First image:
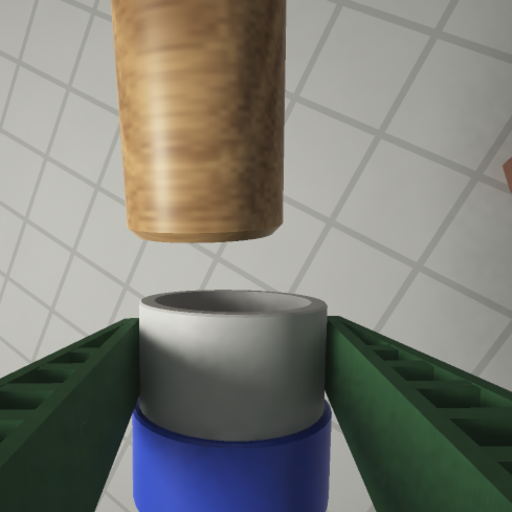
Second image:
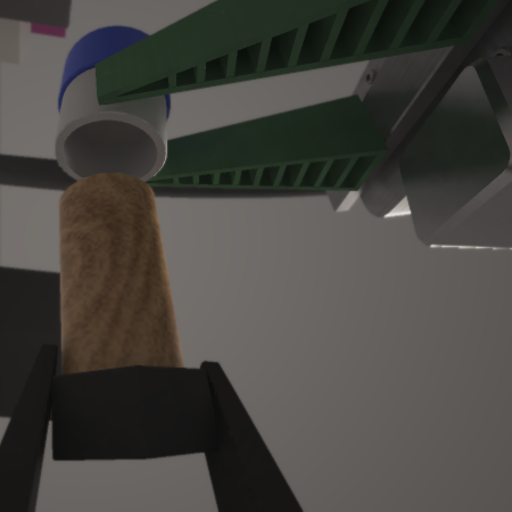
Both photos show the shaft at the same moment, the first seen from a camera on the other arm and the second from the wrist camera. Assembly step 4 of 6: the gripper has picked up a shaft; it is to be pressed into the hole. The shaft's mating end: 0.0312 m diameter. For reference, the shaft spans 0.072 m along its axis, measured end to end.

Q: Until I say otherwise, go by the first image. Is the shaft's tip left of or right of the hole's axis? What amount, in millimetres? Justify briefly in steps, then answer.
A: Tip at (205, 233), hole at (232, 299)
Gap along the axis ≈ 13.3 mm
Pushed straight in, it lands at (205, 298)
Its miss has a component of 27.2 px left
Scale that way ≈ 4.87 px/mm
Offset = 27.2 / 4.87 = 5.6 mm
Answer: 5.6 mm left
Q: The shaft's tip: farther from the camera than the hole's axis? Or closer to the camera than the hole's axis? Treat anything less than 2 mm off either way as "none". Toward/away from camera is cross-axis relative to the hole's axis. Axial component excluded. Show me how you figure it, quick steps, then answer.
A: The first image: tip at (205, 233), hole at (232, 299)
The second image: tip at (105, 199), hole at (109, 156)
Let g be the gap along the axis, d the offset away from the first image's camera, and s the offset to the right in the first image
s ≈ -5.6 mm
In the first image it looks 13.4 mm out along the axis: 0.99 g + 0.13 d = 13.4
In the second image it looks 0.0 mm across the axis (right is positive): -0.97 d - 0.26 s = 0.0
Solving: g = 13.3 mm, d = 1.5 mm
Answer: none
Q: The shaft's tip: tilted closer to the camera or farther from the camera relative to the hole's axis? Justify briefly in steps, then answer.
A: If it were straight, the shaft would be seen about 91° from end-on
It's seen about 83° from end-on
Its back end leans 91 - 83 = 8° closer to the camera, so its tip points farther from the camera
Answer: Farther
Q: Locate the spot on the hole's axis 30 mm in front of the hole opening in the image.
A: (234, 147)
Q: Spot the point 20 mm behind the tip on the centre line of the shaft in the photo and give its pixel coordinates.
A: (202, 129)
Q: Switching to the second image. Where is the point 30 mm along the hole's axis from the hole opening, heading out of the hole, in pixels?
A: (103, 234)
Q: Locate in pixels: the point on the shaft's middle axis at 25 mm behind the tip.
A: (112, 268)
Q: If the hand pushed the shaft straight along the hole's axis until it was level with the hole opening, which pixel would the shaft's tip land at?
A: (108, 167)
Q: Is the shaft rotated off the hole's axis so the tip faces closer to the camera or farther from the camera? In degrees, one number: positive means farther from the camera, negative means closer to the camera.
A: 1
